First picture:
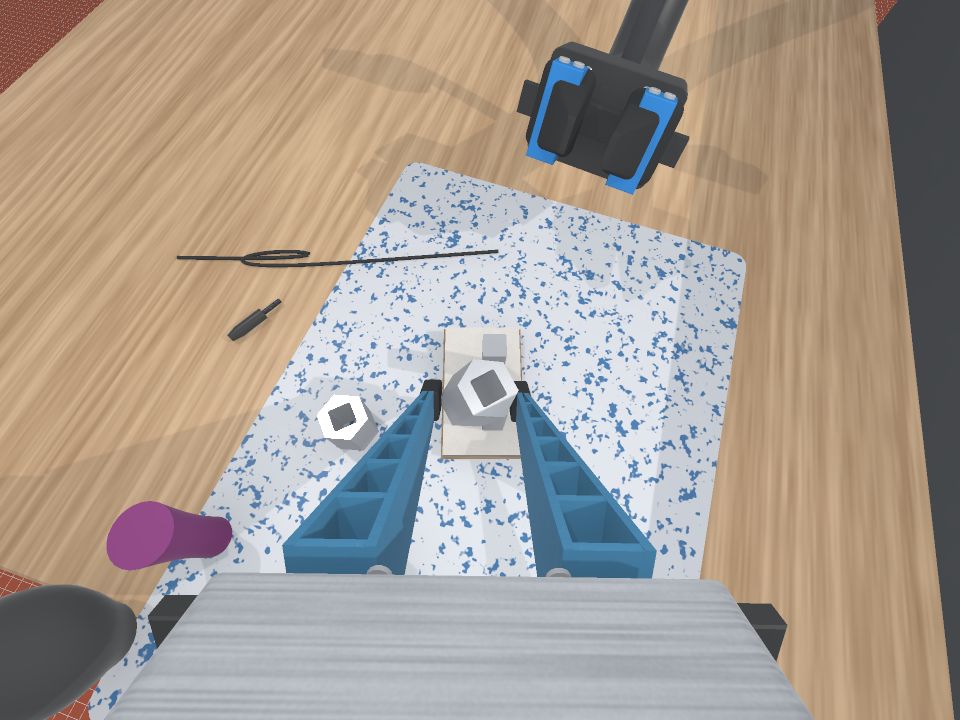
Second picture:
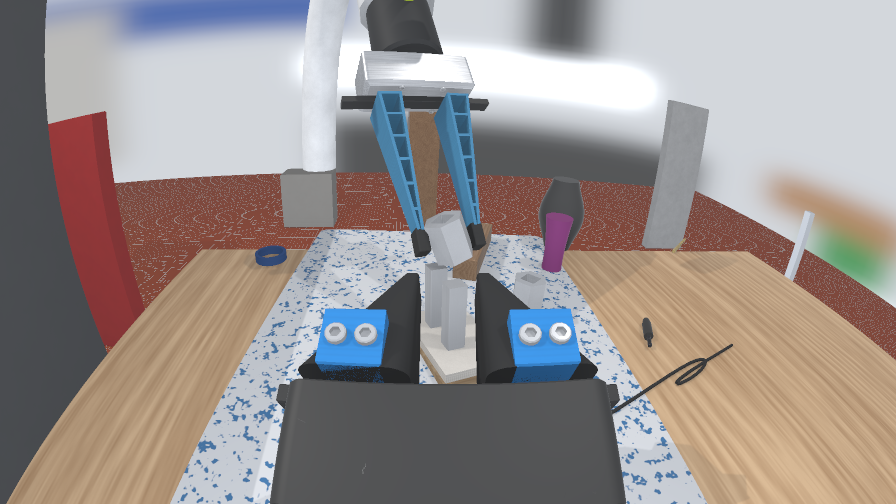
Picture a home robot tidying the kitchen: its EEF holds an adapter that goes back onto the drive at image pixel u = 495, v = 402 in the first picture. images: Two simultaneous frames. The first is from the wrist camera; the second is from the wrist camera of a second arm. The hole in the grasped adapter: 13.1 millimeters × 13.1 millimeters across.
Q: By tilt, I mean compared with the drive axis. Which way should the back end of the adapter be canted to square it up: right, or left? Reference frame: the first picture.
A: It should be canted left.
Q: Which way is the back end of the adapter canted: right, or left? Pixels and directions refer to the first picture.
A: It's canted right.
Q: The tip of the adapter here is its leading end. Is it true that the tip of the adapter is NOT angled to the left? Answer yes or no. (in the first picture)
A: no
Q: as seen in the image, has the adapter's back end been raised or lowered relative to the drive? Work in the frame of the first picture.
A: it's been lowered.
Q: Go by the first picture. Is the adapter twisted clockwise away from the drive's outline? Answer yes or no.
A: No
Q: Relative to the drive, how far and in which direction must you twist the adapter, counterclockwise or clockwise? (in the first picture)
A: Twist it 31° clockwise.
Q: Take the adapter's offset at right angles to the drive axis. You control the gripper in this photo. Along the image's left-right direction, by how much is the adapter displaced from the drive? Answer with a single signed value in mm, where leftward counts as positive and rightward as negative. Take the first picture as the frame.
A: +15.1 mm
